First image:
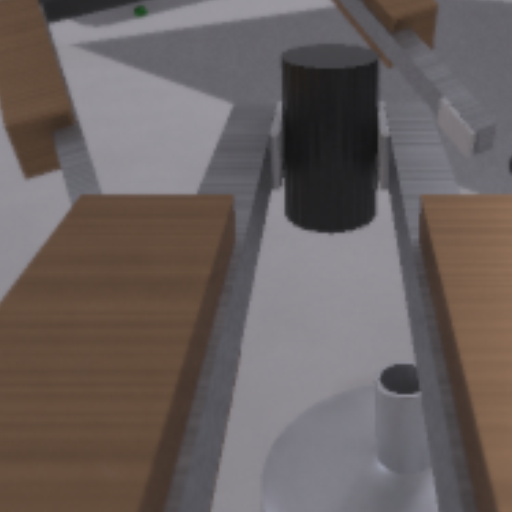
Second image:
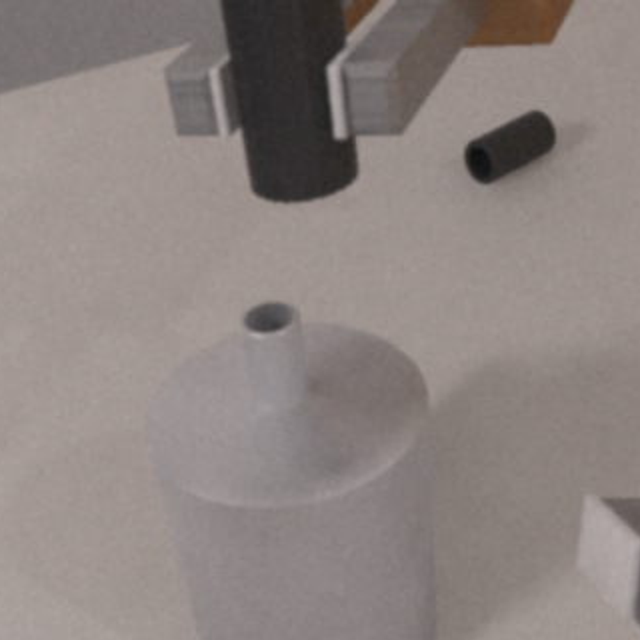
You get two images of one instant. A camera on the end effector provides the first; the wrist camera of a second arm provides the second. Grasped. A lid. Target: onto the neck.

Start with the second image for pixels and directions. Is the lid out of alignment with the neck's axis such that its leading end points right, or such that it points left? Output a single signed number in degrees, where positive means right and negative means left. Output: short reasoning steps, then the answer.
Leading end at (304, 178)
20 mm back along its center line: (287, 48)
If it were straight, that would be at (289, 51)
The difference has a component of 1.3 px left
At about 6.97 px/mm, that's 1.3 / 6.97 = 0.2 mm
Its tail end leans asin(0.2 / 20) = 1° that way, so its leading end points right
Answer: 1
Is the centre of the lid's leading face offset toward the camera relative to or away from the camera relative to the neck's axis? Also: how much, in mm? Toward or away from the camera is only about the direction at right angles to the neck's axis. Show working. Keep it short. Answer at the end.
The second image: leading end at (304, 178), neck at (269, 317)
The first image: leading end at (330, 211), neck at (404, 378)
Let g be the gap along the axis, d the offset away from the second image's camera, and s the offset to the right in the second image
s ≈ 9.2 mm
In the second image it looks 20.4 mm out along the axis: 0.83 g + 0.56 d - 0.02 s = 20.4
In the first image it looks 28.9 mm out along the axis: 0.81 g - 0.5 d - 0.28 s = 28.9
Solving: g = 32.1 mm, d = -10.9 mm
Answer: Toward, 10.9 mm
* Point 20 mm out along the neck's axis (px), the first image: (403, 283)
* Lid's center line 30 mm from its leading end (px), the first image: (330, 55)
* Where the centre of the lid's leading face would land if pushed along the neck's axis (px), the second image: (324, 343)
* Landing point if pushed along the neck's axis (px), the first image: (336, 362)
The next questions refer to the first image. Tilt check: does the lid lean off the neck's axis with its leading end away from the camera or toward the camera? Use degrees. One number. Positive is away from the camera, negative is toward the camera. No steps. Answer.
3
